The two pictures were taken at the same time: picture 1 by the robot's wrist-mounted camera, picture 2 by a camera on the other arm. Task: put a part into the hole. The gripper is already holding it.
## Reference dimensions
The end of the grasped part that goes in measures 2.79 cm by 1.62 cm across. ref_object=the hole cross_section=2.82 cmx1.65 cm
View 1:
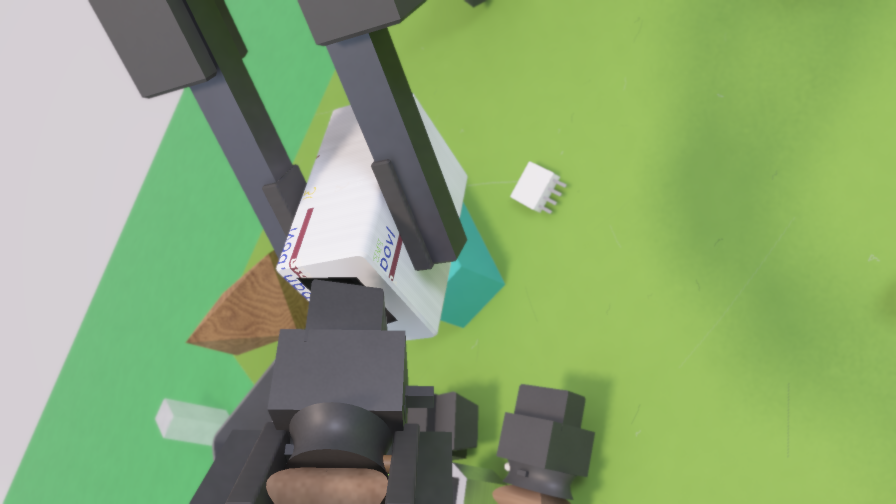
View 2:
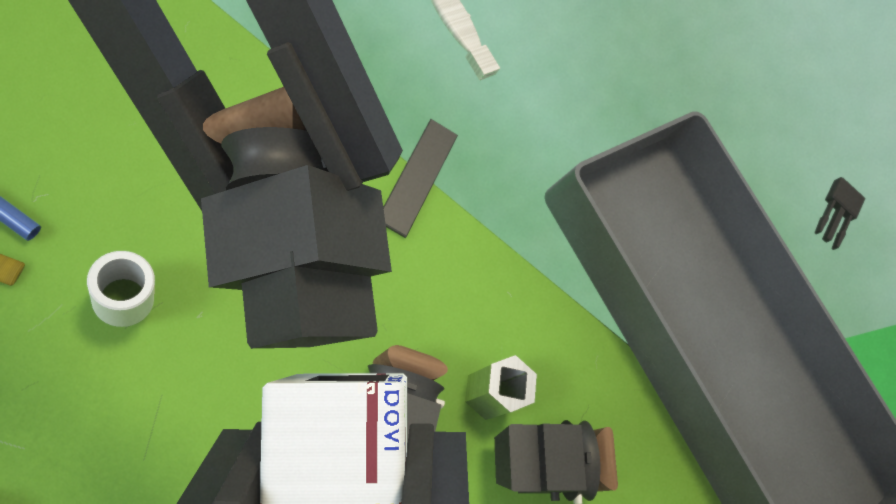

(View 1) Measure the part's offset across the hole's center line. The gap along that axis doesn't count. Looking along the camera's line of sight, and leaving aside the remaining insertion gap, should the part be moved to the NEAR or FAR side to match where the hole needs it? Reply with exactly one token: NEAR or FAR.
FAR
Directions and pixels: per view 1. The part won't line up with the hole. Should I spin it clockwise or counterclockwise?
Spin it 28° counterclockwise.
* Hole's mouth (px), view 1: (351, 303)
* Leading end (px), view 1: (353, 310)
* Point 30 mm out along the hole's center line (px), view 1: (322, 408)
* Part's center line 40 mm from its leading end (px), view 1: (338, 470)
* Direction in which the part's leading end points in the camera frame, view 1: [0.01, -0.81, 0.58]
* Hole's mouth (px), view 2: (349, 378)
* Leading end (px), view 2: (311, 342)
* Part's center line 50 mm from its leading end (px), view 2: (286, 118)
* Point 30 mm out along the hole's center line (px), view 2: (351, 242)
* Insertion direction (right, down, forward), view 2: [0.00, 0.99, -0.11]
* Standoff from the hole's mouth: 0.78 cm
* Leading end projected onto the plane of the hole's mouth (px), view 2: (310, 380)
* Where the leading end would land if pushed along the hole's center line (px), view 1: (360, 283)
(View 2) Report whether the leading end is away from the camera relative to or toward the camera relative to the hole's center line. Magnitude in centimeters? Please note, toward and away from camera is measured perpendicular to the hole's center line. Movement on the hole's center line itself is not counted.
Toward, 0.65 cm
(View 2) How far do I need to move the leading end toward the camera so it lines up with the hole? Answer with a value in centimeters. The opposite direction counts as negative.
-0.65
